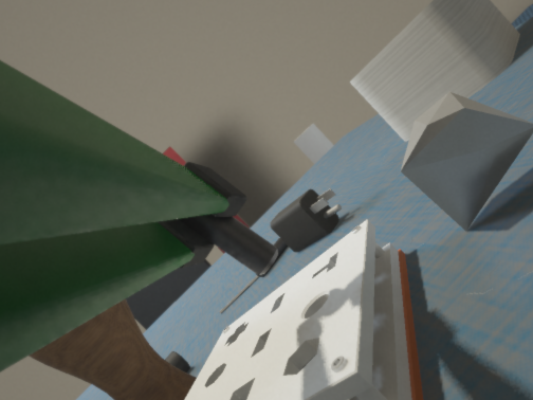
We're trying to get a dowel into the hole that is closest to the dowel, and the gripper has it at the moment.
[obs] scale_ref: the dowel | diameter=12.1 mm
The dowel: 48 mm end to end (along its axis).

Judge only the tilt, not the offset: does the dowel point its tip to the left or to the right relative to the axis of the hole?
right
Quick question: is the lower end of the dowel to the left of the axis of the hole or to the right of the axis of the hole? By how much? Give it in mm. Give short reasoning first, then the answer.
Tip at [270, 263], hole at [315, 304]
Gap along the axis ≈ 22.2 mm
Pushed straight in, it lands at [312, 306]
Its miss has a component of 2.9 px to the left
Scale that way ≈ 2.74 px/mm
Offset = 2.9 / 2.74 = 1.1 mm
Answer: 1.1 mm left
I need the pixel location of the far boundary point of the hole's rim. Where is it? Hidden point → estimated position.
[311, 301]
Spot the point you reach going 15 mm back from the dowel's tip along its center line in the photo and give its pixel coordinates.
[236, 239]
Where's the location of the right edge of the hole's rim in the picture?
[326, 292]
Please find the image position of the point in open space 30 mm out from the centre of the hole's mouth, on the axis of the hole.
[257, 246]
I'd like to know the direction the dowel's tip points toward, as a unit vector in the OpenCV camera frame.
[0.82, 0.57, 0.03]
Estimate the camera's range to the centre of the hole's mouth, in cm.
15.9 cm
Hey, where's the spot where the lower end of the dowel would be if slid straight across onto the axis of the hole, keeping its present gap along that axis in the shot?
[272, 261]
